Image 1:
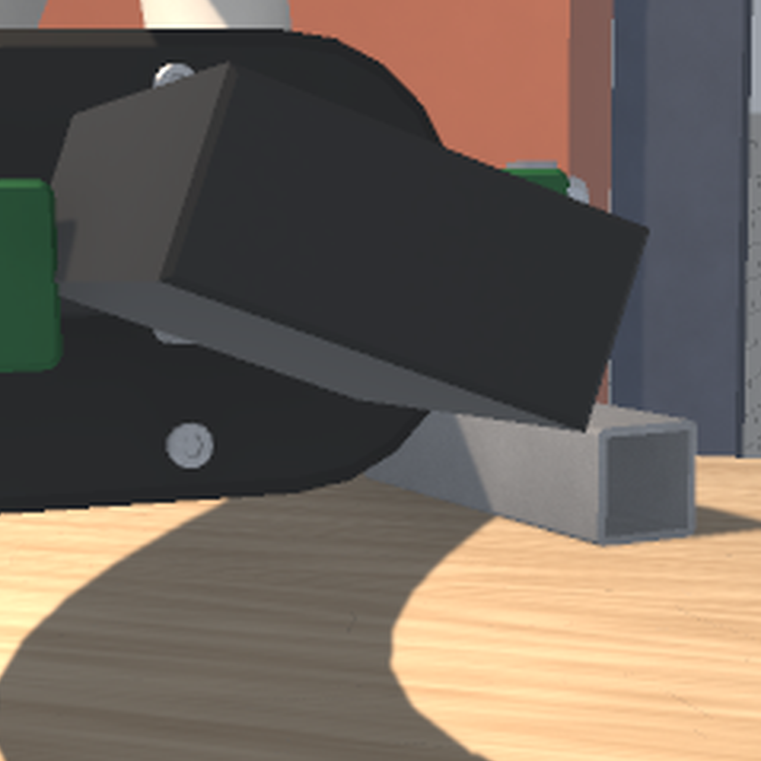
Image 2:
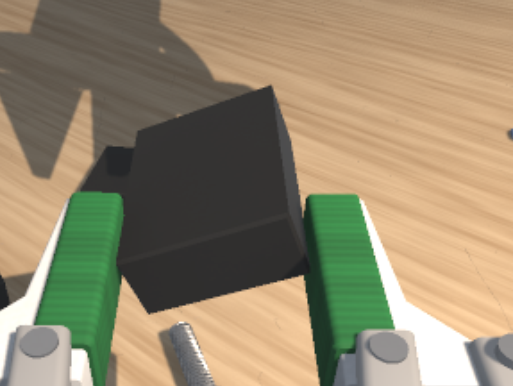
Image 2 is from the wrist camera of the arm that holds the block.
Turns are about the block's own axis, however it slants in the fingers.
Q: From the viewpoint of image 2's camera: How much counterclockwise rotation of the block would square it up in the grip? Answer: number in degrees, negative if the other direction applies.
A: -21
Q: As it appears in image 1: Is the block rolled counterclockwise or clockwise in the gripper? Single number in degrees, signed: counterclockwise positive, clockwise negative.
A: -21
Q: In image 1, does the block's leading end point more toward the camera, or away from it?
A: toward
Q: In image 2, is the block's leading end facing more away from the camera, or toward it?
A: away
